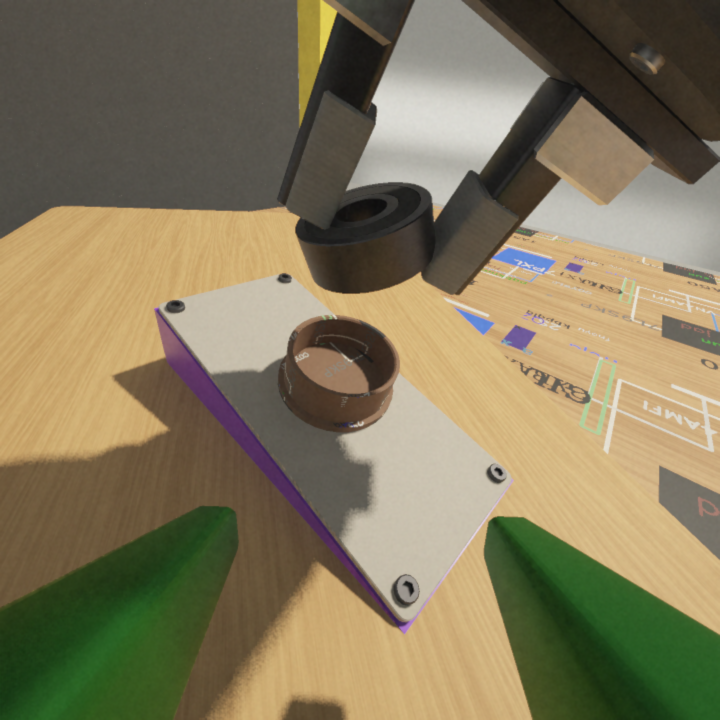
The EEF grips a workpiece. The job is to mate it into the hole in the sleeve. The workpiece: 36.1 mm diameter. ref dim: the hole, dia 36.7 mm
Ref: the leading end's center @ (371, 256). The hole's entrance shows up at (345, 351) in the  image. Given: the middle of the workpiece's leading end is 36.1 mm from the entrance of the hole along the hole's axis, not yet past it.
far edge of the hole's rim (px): (354, 321)
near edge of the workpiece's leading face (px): (362, 293)
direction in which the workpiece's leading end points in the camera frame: [0.21, 0.69, 0.69]
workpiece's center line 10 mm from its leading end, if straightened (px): (381, 222)
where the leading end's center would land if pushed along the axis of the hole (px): (345, 346)
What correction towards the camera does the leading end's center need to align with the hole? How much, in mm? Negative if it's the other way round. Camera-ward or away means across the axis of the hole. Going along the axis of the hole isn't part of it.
2.5
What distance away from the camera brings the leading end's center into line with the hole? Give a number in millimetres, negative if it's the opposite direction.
-2.5
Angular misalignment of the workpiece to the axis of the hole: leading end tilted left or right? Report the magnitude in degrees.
27° right
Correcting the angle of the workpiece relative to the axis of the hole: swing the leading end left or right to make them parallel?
left
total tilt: 27°
